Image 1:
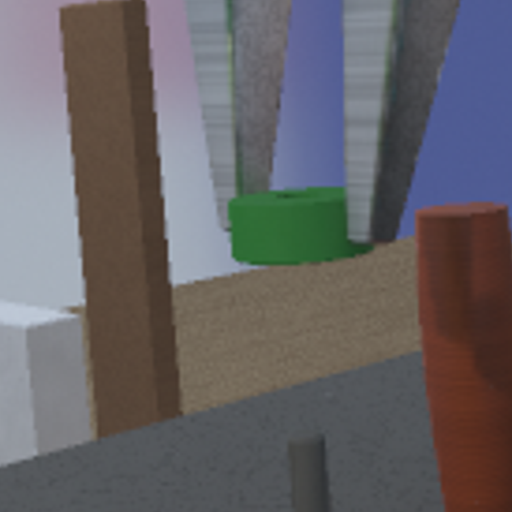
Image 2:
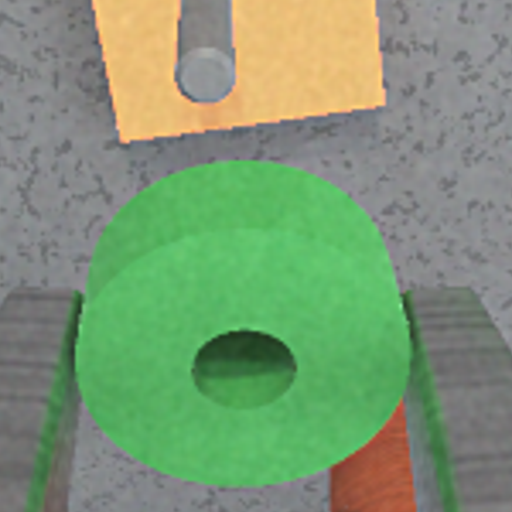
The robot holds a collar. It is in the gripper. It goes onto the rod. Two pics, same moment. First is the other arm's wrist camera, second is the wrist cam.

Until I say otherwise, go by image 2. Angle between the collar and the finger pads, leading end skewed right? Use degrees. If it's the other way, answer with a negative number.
-2
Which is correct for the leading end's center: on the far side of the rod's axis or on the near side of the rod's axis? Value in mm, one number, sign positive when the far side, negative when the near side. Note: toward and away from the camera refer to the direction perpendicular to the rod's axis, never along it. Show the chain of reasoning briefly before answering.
Image 2: leading end at (240, 292), rod at (205, 79)
Image 1: leading end at (303, 253), rod at (305, 433)
Let g be the gap along the axis, d the offset away from image 2's camera, and s the offset to the right in image 2
s ≈ 3.0 mm
In image 2 it looks 19.2 mm out along the axis: 0.4 g + 0.92 d - 0.03 s = 19.2
In image 1 it looks 33.8 mm out along the axis: 0.96 g + 0.19 d + 0.18 s = 33.8
Solving: g = 33.4 mm, d = 6.5 mm
Final answer: 6.5
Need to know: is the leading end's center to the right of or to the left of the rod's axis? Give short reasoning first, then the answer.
Leading end at (240, 292), rod at (205, 79)
Gap along the axis ≈ 33.2 mm
Pushed straight on, it lands at (232, 129)
Its miss has a component of 25.6 px right
Scale that way ≈ 8.56 px/mm
Offset = 25.6 / 8.56 = 3.0 mm
Final answer: right
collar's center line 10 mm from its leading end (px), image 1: (299, 201)
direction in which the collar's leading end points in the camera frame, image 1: [0.08, 0.99, 0.06]
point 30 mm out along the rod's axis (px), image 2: (204, 213)
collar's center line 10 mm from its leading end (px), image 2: (243, 362)
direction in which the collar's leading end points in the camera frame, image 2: [-0.03, -0.37, 0.93]
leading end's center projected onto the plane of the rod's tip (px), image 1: (317, 423)
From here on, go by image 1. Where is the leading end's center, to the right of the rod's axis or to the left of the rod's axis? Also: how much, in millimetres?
right, 2.4 mm
